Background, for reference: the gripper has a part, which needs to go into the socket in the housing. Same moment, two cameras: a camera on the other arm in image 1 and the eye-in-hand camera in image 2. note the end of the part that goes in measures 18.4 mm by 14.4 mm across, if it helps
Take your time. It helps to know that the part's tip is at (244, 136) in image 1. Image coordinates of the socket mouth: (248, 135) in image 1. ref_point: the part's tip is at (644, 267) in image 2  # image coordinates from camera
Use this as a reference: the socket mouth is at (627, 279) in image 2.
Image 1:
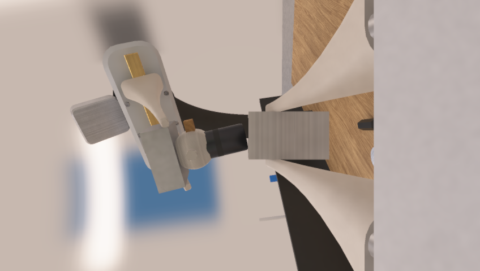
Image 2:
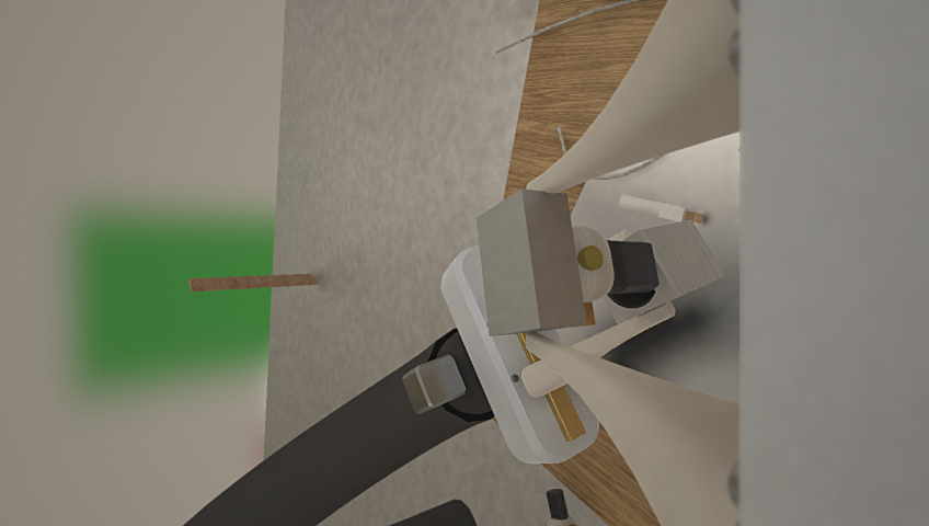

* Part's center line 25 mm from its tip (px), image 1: (208, 145)
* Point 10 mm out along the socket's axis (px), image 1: (232, 135)
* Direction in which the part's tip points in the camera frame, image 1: [0.97, -0.23, 0.08]
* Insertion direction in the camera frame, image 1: [1.00, 0.00, -0.03]
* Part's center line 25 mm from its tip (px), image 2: (593, 267)
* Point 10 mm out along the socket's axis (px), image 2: (613, 283)
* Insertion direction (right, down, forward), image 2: [0.76, -0.15, 0.64]
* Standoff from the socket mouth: 2.4 mm
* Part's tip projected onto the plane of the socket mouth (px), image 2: (647, 266)
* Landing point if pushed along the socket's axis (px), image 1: (248, 136)
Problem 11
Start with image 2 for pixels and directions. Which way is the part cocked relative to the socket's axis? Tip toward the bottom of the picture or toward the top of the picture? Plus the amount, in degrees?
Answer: Down, 12°
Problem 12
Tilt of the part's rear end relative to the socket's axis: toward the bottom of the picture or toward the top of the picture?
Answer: Up
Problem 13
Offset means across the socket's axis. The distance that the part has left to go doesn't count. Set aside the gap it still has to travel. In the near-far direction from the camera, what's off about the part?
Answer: It's too near the camera.
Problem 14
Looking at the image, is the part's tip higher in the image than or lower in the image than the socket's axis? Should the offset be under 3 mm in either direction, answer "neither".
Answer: neither
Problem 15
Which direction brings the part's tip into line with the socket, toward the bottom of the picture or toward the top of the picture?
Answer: Down
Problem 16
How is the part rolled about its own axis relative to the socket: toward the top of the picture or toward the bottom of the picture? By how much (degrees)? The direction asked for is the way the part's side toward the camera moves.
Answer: Down, 14°
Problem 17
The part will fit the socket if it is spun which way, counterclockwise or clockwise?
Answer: counterclockwise
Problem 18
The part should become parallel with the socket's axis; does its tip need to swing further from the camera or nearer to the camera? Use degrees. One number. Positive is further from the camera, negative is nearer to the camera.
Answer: 8
